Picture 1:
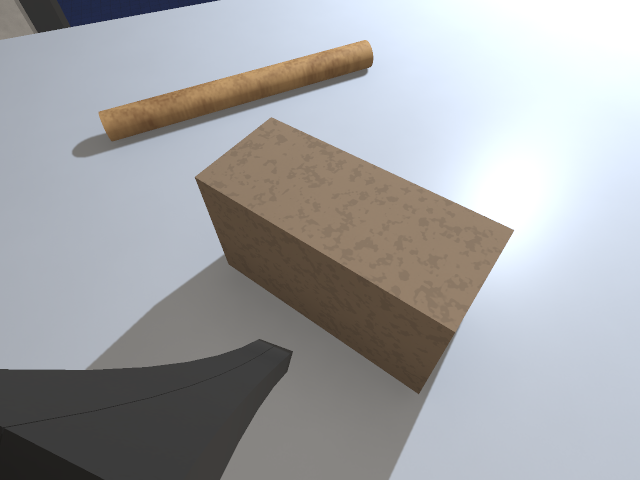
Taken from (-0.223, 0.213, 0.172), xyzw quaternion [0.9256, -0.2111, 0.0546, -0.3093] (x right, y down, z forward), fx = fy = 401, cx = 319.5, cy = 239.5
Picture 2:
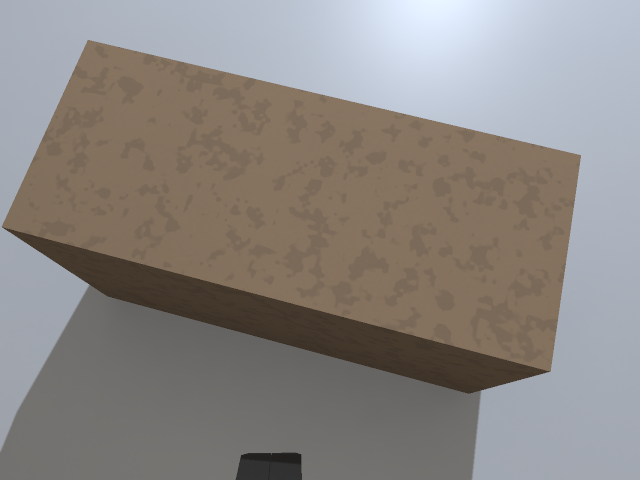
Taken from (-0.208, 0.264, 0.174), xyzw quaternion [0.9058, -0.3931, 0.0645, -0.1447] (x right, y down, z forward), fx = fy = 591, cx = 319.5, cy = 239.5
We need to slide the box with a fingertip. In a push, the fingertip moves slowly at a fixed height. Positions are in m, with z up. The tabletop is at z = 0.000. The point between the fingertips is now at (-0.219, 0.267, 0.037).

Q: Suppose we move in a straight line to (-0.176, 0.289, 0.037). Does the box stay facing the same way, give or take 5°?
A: No.
